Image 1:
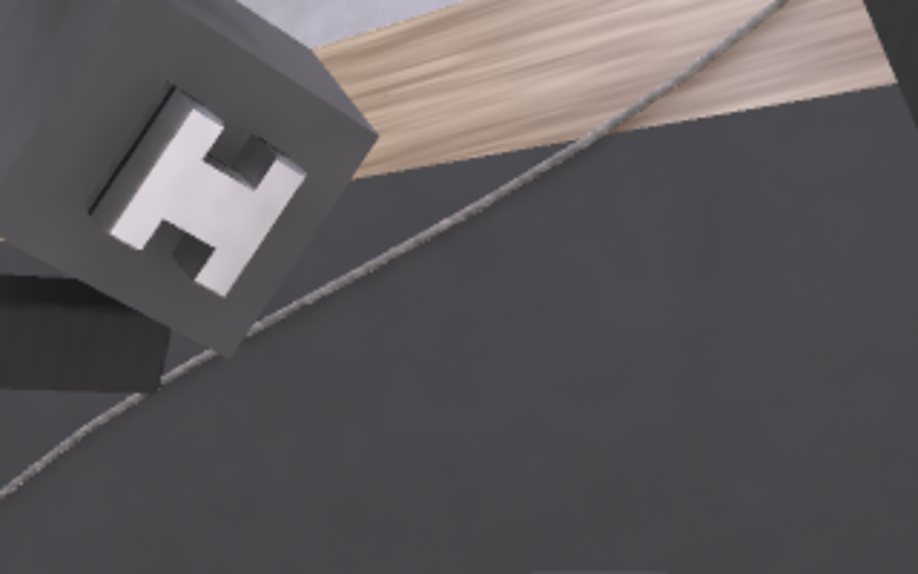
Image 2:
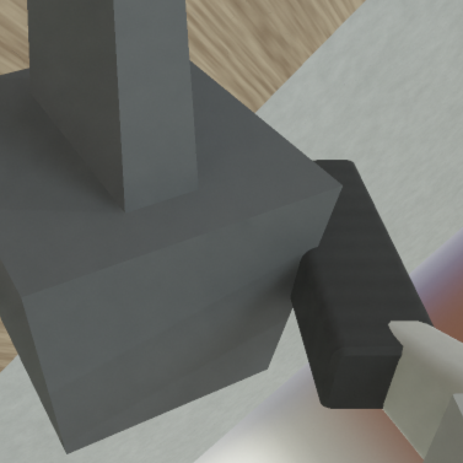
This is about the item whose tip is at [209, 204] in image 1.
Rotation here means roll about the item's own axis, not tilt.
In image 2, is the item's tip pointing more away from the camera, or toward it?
Away

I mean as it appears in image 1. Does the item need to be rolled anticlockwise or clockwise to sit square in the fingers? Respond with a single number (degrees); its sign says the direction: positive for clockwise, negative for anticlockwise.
-24.8

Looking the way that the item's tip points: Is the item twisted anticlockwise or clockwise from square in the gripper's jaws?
Anticlockwise

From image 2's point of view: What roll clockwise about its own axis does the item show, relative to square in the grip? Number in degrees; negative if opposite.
-24.8

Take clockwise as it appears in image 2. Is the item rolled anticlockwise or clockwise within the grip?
Anticlockwise
